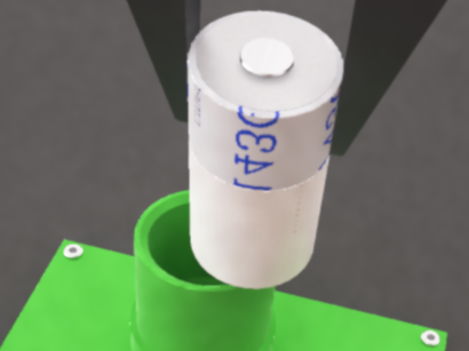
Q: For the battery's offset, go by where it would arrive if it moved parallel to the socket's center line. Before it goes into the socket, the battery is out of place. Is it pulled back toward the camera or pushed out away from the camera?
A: Pulled back

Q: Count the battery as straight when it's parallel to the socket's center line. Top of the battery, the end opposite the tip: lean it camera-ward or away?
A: Away

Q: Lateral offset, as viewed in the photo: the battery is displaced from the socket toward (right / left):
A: Right

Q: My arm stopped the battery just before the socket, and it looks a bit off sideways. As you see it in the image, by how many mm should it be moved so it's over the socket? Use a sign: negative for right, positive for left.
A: +12.0 mm
